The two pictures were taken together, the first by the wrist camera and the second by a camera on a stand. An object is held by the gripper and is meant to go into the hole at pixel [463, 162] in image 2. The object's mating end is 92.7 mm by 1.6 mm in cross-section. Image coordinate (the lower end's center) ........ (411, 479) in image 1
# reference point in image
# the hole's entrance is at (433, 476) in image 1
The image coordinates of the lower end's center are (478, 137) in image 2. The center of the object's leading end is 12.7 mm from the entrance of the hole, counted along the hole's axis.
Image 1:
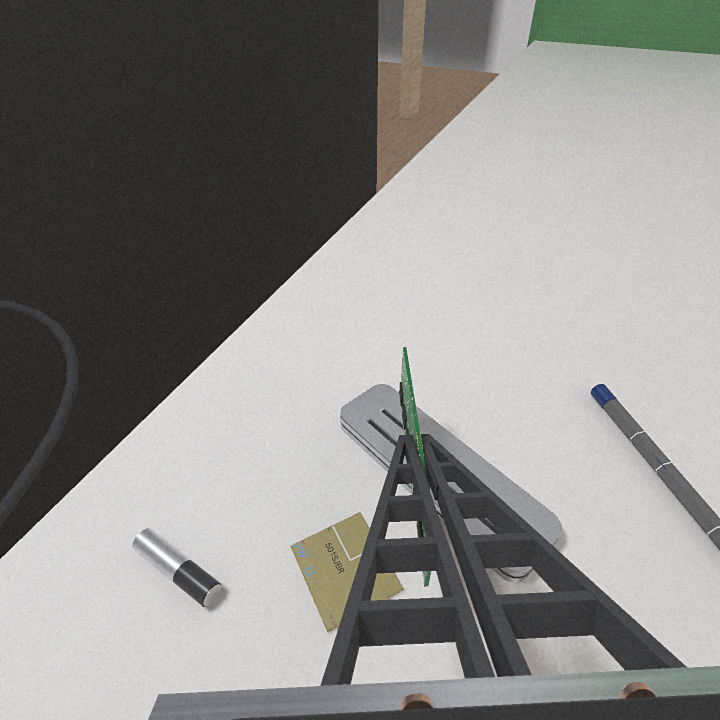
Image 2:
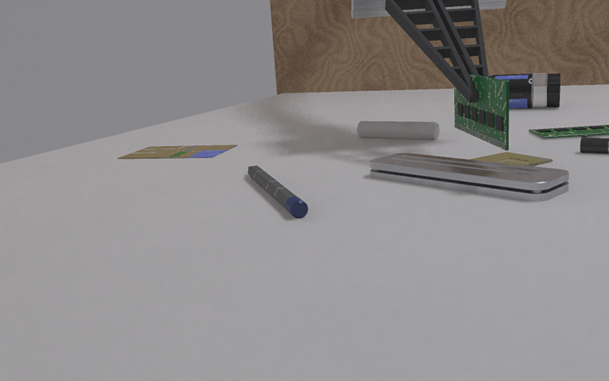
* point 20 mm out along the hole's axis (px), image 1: (437, 451)
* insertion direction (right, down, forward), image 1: [0.01, 0.73, 0.68]
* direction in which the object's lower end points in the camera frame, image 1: [0.01, 0.73, 0.68]
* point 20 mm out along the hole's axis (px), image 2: (463, 129)
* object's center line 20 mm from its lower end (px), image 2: (478, 104)
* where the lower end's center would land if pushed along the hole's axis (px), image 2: (478, 158)
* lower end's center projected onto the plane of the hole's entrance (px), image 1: (410, 494)
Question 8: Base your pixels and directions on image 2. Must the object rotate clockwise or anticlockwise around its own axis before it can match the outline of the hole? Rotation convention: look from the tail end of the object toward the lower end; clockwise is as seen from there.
anticlockwise
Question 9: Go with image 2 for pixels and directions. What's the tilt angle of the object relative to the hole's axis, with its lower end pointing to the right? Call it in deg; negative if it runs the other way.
0
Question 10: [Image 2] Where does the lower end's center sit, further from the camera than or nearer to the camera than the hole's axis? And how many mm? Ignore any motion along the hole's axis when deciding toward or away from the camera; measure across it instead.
12.7 mm further
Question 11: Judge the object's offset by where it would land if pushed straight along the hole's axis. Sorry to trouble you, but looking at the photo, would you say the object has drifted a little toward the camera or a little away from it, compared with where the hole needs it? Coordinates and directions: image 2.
away
